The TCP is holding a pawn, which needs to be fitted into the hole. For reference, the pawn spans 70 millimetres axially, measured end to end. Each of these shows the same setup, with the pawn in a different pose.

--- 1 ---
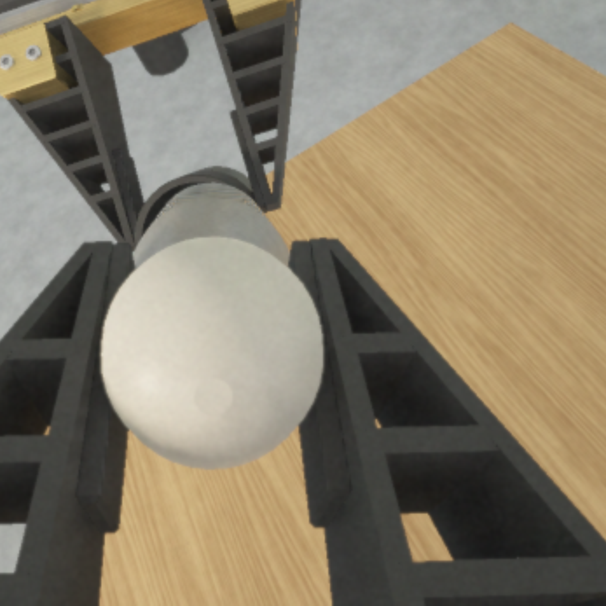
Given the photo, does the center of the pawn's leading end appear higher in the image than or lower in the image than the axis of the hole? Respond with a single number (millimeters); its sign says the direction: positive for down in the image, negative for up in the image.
-4
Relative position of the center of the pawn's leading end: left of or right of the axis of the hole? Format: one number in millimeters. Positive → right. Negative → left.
6
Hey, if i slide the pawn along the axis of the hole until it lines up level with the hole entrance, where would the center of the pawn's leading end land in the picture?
[221, 224]

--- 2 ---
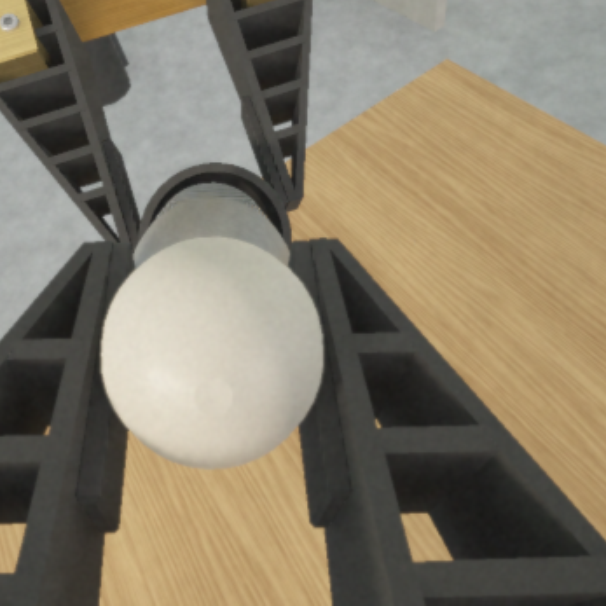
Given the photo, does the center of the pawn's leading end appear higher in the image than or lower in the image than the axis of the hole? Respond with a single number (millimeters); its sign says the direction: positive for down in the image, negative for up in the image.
0
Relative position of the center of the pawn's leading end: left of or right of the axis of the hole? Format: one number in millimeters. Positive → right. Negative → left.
-1
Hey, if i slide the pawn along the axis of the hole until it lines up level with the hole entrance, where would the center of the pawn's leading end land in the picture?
[211, 239]

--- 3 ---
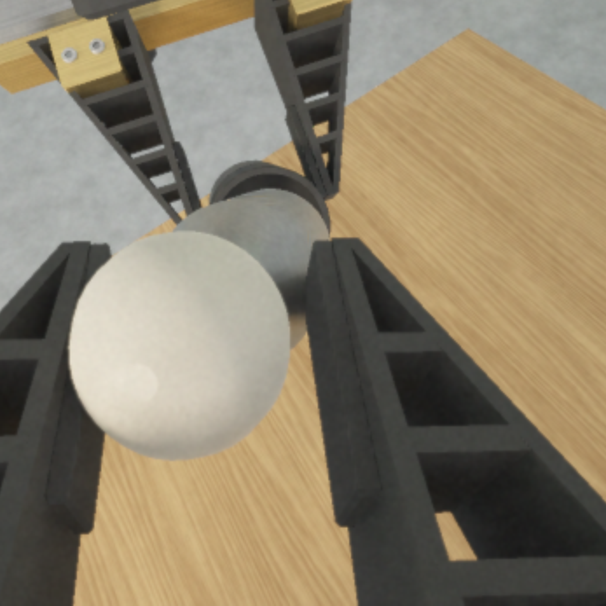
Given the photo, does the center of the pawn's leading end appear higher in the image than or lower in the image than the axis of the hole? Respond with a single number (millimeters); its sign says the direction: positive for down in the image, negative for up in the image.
-1
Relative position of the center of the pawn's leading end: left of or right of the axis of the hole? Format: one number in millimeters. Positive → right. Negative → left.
-3
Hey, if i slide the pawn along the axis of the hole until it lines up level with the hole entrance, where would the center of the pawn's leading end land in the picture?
[258, 224]

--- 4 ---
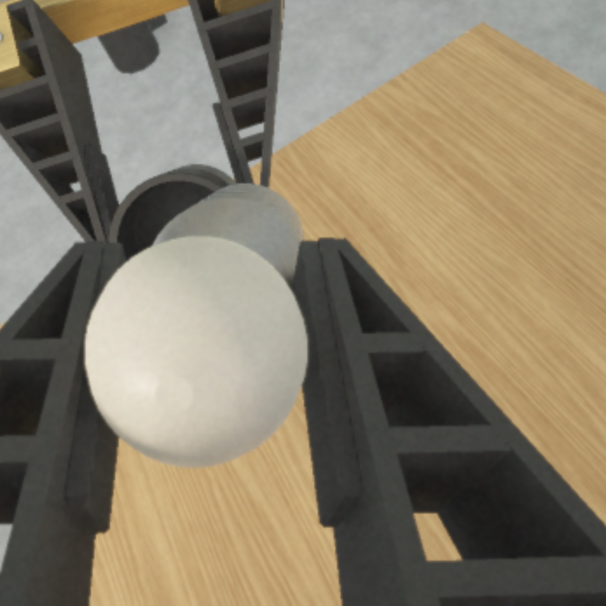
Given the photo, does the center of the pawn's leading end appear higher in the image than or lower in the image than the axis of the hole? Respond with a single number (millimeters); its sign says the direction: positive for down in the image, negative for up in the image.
-3
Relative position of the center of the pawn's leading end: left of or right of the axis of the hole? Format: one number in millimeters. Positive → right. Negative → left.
15
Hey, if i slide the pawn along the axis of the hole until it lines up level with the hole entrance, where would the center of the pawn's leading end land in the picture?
[245, 232]

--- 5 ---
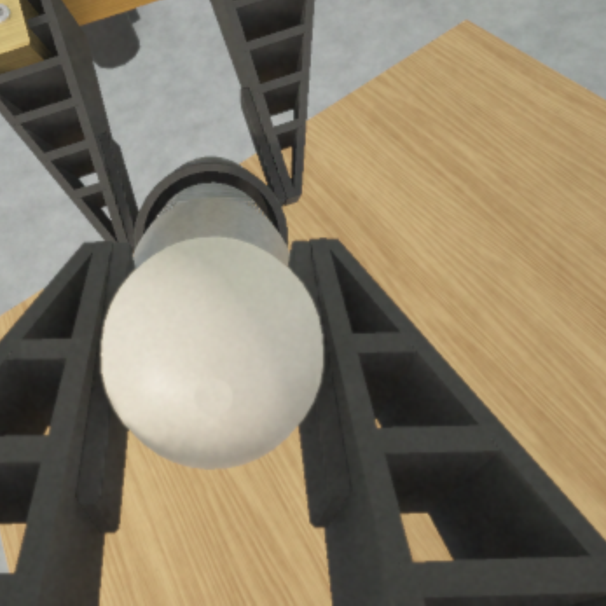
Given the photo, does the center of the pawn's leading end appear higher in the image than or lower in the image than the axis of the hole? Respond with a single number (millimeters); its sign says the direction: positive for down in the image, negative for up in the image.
0
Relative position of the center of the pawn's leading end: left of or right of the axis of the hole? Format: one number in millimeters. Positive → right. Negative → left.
0
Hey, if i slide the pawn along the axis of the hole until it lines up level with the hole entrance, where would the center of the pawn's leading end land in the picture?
[211, 239]

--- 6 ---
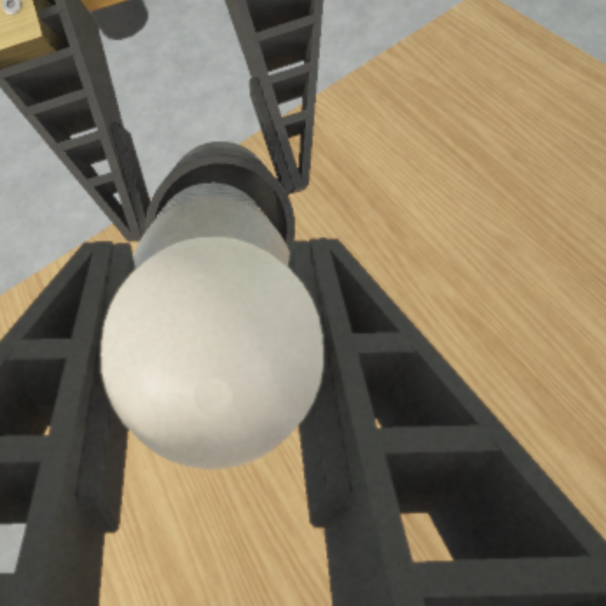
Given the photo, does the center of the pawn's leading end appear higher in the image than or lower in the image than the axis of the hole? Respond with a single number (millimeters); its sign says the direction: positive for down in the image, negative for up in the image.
1
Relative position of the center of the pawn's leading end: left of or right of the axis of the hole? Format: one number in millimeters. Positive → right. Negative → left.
-2
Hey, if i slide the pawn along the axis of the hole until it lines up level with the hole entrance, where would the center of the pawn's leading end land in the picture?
[211, 235]

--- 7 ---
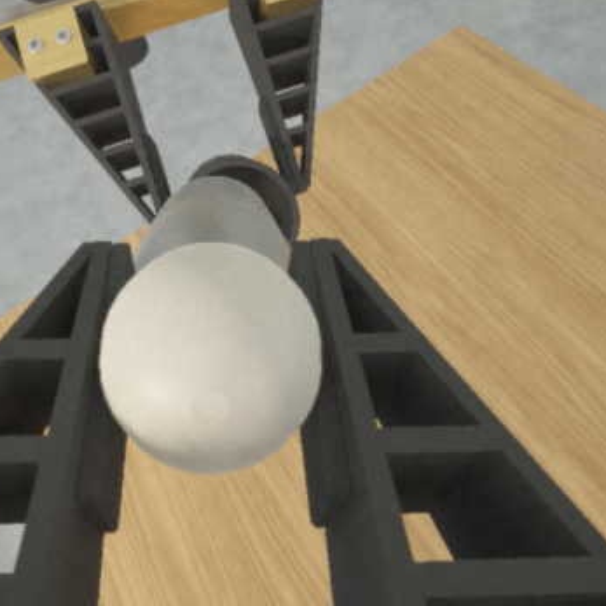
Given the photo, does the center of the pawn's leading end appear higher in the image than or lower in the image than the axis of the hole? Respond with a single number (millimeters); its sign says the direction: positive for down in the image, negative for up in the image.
-1
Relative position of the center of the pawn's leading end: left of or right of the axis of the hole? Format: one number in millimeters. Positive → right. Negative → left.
-6
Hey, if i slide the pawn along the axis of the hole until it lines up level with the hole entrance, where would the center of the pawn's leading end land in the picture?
[214, 215]

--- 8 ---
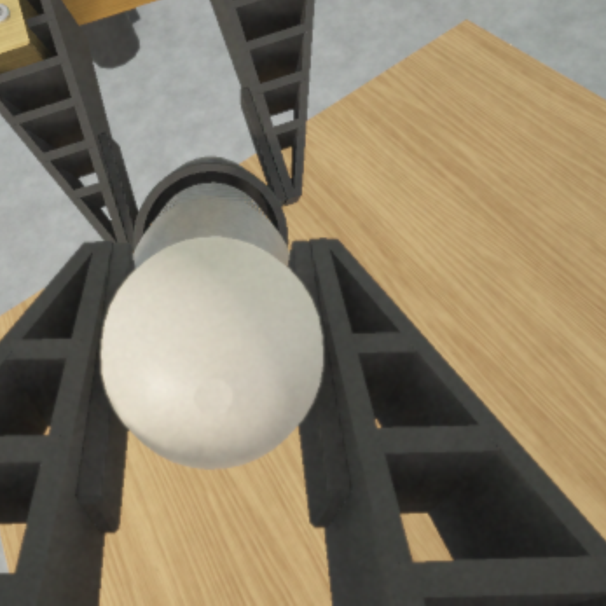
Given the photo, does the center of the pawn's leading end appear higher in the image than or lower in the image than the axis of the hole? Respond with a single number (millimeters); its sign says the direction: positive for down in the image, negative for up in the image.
0
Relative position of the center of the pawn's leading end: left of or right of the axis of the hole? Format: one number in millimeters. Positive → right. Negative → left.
0
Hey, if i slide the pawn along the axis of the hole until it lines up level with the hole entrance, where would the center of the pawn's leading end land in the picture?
[211, 239]
